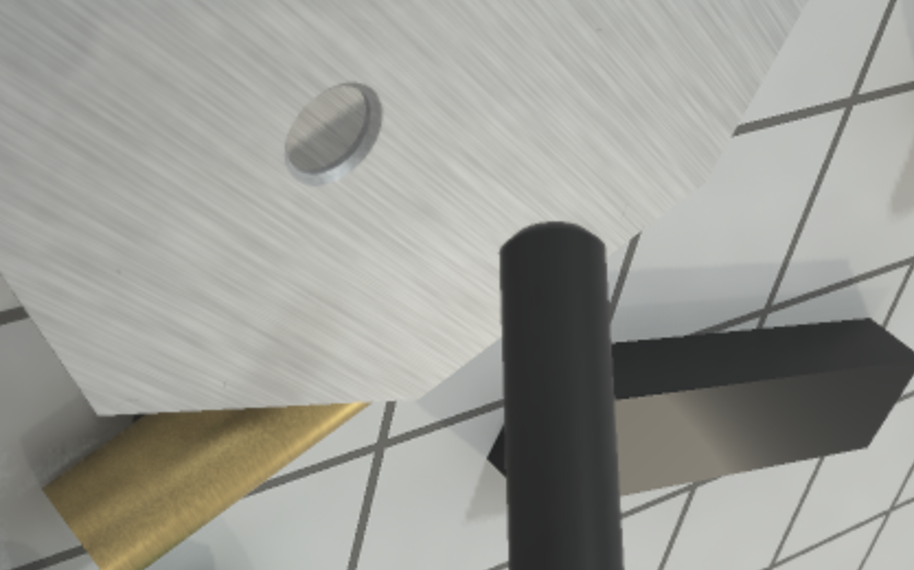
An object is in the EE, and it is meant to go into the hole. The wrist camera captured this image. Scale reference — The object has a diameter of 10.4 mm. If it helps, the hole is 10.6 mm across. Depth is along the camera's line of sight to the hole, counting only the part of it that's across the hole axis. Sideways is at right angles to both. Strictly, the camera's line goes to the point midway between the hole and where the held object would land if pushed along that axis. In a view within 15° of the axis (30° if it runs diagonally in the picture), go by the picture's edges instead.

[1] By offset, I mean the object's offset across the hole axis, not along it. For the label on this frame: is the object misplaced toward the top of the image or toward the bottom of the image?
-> Top
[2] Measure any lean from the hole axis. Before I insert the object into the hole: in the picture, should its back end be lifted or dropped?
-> Lifted
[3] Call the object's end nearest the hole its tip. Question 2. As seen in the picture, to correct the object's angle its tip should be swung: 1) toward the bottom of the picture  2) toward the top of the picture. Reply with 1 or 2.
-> 1
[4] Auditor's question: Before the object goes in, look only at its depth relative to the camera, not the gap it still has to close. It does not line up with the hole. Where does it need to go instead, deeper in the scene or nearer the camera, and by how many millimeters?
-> Nearer the camera, 4.8 mm
